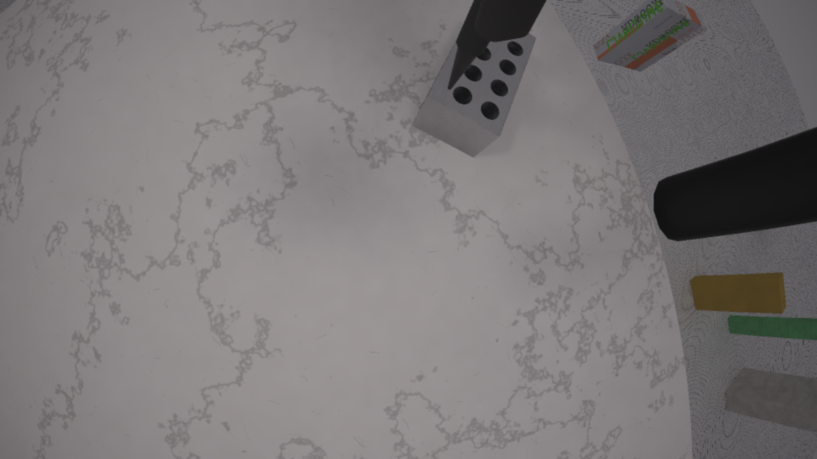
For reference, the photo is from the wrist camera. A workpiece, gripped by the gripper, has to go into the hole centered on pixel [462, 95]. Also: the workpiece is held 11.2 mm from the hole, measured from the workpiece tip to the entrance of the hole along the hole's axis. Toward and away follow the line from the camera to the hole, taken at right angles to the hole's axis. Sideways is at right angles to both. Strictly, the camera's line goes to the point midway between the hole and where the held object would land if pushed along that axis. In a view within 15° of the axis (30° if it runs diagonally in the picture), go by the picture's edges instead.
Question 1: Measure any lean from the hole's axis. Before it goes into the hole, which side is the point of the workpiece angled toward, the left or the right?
It's angled toward the right.

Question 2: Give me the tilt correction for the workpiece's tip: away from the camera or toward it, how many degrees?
Away from the camera, 3°

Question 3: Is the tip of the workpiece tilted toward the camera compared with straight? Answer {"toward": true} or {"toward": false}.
{"toward": true}

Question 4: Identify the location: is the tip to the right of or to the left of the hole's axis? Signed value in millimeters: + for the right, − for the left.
-8.1

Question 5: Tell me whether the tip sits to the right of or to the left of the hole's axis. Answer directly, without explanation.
left

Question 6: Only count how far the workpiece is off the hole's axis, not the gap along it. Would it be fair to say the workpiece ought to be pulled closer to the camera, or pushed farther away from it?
pushed

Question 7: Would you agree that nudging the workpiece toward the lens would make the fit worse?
Yes

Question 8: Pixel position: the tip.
(449, 88)

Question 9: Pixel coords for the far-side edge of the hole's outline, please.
(467, 88)

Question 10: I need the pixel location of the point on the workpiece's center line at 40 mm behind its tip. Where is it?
(473, 39)

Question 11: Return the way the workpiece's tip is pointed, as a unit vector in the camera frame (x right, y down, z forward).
[-0.16, 0.20, 0.97]

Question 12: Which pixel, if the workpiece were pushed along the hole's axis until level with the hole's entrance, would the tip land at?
(443, 97)

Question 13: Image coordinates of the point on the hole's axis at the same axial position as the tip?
(469, 86)

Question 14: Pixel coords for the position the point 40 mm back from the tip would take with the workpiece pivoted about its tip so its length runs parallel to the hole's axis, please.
(477, 46)
